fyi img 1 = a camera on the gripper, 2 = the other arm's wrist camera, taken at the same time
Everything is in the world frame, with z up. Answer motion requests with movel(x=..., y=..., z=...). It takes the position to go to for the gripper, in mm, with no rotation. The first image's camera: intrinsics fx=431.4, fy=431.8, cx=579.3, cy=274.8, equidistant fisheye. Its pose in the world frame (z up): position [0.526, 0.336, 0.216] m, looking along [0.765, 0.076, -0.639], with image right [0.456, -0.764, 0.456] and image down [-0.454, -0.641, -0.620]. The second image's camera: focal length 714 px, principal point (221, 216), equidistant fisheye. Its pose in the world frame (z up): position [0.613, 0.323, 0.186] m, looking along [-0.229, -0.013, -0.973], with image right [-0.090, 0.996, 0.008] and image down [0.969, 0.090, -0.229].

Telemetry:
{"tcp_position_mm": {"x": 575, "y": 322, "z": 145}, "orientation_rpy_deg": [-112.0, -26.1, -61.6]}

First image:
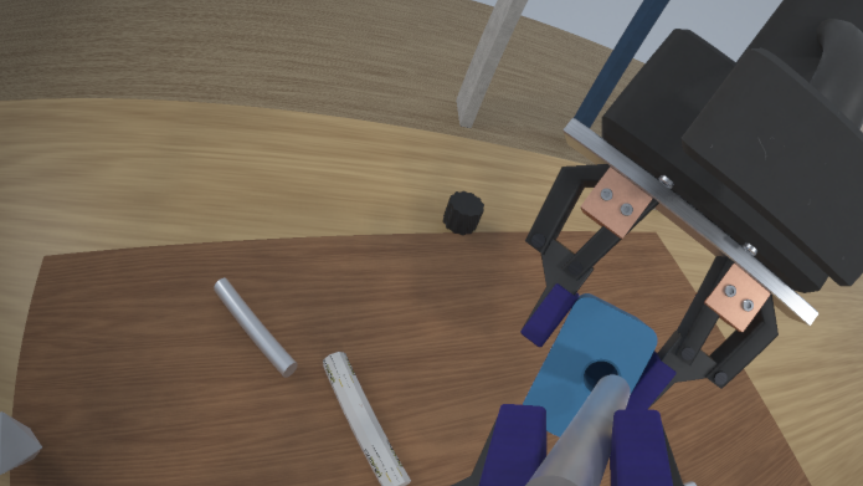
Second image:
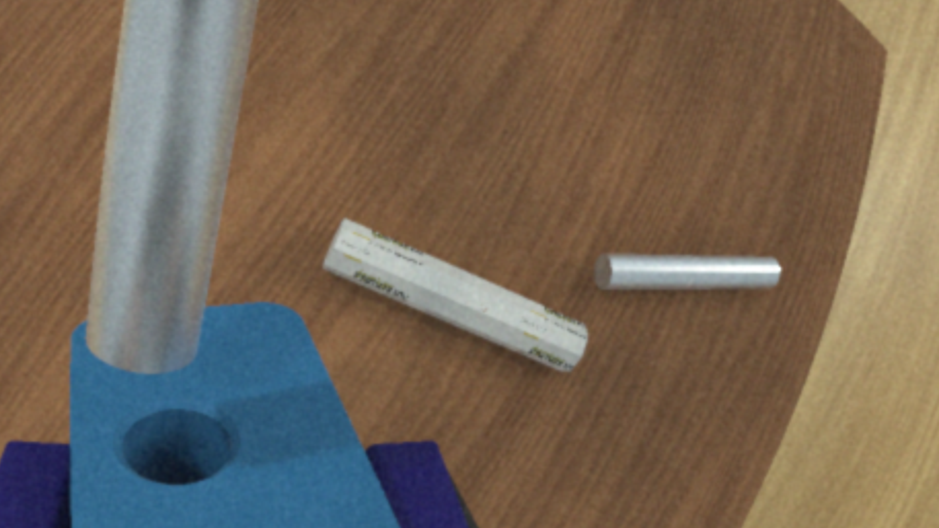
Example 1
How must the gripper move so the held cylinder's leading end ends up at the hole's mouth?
movel(x=584, y=326, z=136)
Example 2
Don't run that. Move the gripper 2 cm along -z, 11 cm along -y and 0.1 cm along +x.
movel(x=576, y=212, z=125)
